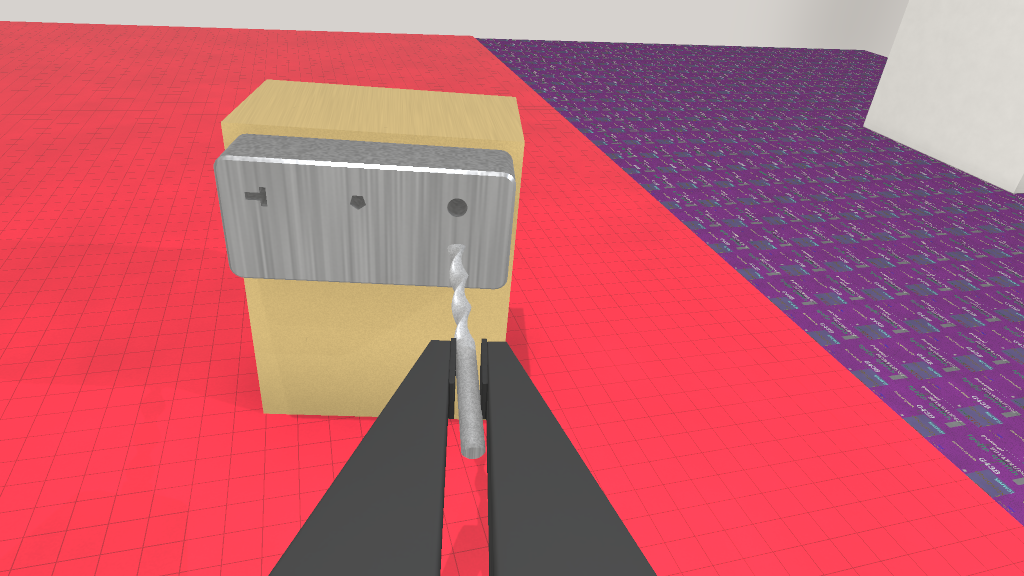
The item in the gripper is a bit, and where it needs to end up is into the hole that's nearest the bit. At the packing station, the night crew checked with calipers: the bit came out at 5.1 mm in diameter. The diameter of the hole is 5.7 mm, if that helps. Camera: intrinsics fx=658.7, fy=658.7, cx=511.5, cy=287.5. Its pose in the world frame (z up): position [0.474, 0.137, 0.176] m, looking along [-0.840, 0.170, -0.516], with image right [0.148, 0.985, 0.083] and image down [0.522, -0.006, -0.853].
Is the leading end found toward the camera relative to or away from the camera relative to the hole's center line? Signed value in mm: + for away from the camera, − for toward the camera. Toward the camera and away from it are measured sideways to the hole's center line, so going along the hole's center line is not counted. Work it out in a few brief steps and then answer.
Leading end at (456, 247), hole at (457, 207)
Gap along the axis ≈ 6.7 mm
Pushed straight in, it lands at (457, 236)
Its miss has a component of 28.6 px away from the camera
Scale that way ≈ 3.14 px/mm
Offset = 28.6 / 3.14 = 9.1 mm
So: 9.1
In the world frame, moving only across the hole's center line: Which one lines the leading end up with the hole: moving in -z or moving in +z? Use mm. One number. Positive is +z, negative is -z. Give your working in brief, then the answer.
Move right ≈ -0.4 mm, along [0.10, 0.99, -0.01]
Move away from the camera ≈ -9.1 mm, along [0.00, -0.01, -1.00]
z: -0.4 × -0.01 + -9.1 × -1.0 = 9.1 mm
So: 9.1
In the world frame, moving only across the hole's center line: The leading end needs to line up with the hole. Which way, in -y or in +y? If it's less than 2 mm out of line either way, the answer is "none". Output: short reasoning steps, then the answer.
Move right ≈ -0.4 mm, along [0.10, 0.99, -0.01]
Move away from the camera ≈ -9.1 mm, along [0.00, -0.01, -1.00]
y: -0.4 × 0.99 + -9.1 × -0.01 = -0.3 mm
So: none
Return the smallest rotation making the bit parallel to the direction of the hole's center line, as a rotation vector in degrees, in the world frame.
[-1, -9, -5]
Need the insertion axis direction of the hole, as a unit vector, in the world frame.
[-0.99, 0.10, 0.00]
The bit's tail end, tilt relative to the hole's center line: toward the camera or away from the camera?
away
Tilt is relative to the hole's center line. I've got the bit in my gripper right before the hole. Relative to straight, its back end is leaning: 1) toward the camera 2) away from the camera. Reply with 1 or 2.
2
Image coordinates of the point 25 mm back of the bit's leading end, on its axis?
(461, 306)
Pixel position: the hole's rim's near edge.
(457, 198)
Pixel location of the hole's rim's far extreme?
(456, 216)
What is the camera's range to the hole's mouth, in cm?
18.9 cm
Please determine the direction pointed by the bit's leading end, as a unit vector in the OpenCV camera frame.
[-0.11, -0.65, 0.75]
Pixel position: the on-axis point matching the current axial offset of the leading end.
(456, 217)
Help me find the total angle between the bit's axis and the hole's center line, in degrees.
10°
